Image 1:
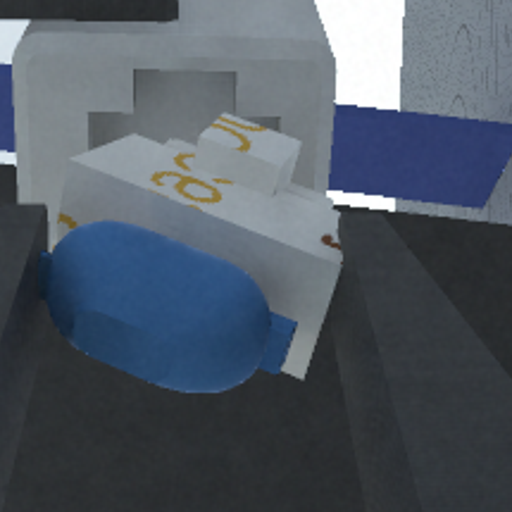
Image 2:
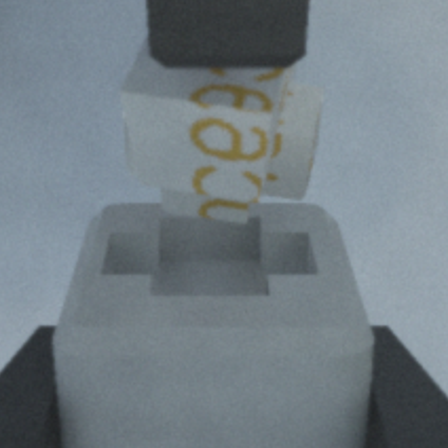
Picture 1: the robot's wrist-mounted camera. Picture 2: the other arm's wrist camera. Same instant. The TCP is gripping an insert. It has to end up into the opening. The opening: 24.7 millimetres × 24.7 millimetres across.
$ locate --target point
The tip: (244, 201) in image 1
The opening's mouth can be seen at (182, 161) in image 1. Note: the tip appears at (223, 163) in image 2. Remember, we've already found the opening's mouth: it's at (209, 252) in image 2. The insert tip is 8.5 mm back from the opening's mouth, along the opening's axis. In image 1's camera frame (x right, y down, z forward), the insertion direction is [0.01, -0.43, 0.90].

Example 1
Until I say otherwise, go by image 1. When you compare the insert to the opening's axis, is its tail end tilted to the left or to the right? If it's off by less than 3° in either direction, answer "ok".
left
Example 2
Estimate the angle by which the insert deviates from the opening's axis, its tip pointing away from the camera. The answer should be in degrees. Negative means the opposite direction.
0
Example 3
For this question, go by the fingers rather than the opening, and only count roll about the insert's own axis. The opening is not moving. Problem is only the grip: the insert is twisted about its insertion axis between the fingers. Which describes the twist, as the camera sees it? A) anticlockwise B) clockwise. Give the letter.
B
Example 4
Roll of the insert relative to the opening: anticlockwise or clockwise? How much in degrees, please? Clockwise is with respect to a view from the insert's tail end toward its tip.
clockwise, 12°
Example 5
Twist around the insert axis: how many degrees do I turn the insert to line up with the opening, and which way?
12°, counterclockwise
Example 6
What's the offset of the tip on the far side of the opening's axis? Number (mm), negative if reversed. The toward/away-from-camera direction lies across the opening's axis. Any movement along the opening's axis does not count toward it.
2.0
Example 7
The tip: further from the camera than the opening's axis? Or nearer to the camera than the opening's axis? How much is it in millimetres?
further, 2.0 mm
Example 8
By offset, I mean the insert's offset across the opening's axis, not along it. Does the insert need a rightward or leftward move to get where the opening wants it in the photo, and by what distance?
Leftward, 7.8 mm
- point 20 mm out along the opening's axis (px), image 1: (179, 226)
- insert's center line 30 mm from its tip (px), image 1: (148, 314)
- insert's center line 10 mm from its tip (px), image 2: (225, 93)
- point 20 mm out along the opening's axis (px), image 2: (209, 82)
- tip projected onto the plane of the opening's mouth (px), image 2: (222, 228)
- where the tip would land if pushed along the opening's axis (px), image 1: (242, 175)
